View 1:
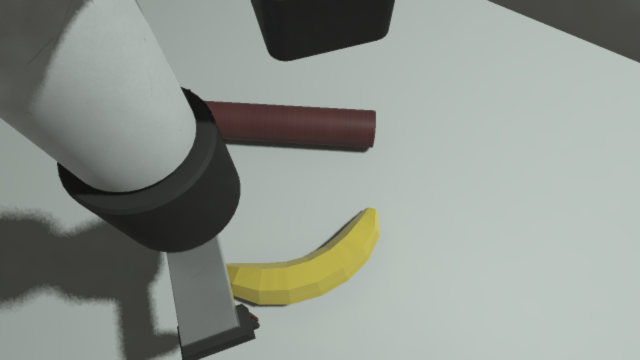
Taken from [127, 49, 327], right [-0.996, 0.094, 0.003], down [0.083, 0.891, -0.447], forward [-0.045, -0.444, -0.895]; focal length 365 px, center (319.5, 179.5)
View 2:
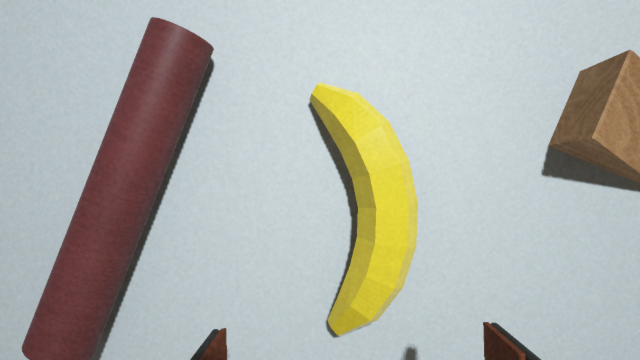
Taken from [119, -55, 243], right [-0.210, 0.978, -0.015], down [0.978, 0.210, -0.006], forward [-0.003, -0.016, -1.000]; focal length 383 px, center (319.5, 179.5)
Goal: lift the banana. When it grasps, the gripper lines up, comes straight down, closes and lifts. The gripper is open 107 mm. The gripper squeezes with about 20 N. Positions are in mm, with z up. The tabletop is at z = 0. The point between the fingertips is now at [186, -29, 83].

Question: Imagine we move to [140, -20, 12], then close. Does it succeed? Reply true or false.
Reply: true

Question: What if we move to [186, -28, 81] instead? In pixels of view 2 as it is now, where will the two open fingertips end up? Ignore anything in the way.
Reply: [228, 352] and [482, 346]

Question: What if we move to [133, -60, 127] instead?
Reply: [124, 227] and [477, 217]

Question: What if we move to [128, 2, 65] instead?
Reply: [327, 228] and [559, 222]

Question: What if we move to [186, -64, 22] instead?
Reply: [194, 293] and [379, 288]

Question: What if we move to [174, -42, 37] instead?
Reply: [229, 288] and [428, 283]

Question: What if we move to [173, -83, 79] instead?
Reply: [112, 293] and [360, 287]

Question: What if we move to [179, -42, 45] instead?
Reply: [223, 302] and [431, 297]
